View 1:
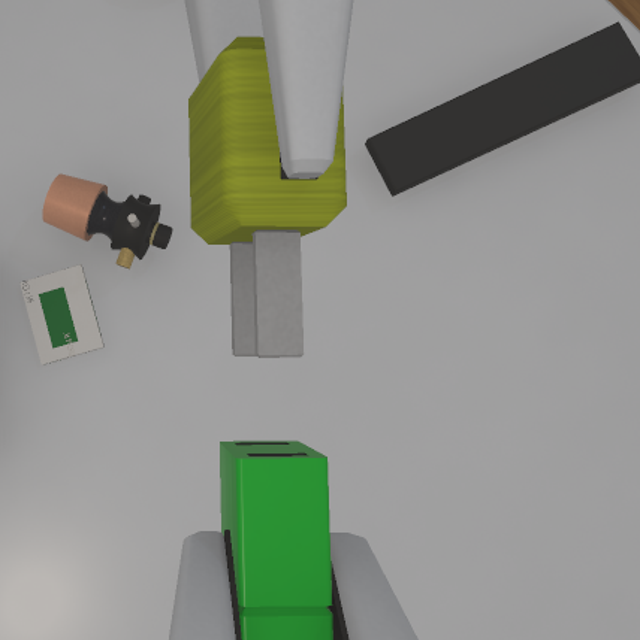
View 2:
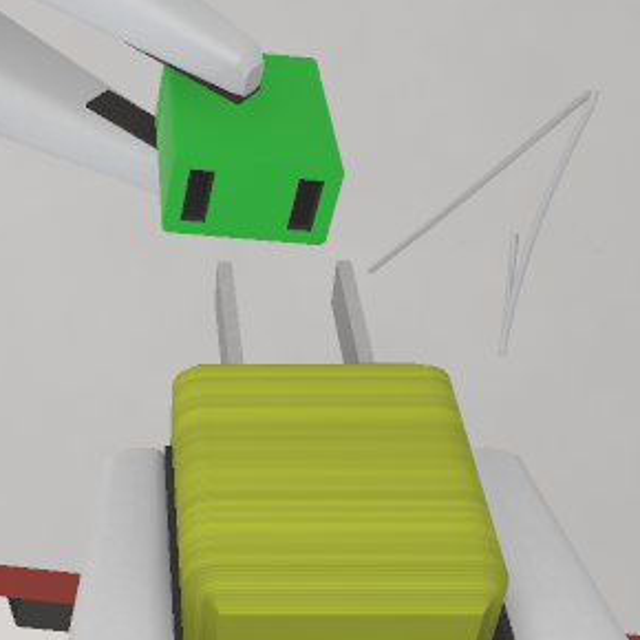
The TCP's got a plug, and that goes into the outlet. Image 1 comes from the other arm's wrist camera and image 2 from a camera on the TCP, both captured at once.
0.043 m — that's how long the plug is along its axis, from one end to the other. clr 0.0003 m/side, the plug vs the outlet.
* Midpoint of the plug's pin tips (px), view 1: (266,357)
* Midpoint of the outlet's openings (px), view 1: (269,448)
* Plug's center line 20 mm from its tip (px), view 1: (262,218)
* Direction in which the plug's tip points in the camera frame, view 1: [0.01, 1.00, -0.08]
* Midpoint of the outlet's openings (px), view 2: (251,201)
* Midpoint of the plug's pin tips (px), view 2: (281,280)
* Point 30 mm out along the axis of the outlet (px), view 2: (281,401)
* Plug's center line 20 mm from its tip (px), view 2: (305,426)
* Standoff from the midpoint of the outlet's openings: 12.7 mm
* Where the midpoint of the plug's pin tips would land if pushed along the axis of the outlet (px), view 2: (268,204)
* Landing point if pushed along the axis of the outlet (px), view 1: (268,447)

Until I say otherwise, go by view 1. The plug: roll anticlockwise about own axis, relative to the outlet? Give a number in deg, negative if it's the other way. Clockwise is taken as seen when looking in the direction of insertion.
7

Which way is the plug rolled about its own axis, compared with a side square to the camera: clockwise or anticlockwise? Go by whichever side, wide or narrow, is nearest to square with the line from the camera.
Anticlockwise

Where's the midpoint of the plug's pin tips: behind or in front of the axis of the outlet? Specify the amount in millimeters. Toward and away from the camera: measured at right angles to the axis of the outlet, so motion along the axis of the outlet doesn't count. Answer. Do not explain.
2.1 mm behind

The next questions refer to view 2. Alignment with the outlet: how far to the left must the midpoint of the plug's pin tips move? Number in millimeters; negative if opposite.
1.9

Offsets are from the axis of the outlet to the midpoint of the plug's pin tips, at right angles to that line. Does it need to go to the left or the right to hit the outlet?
left
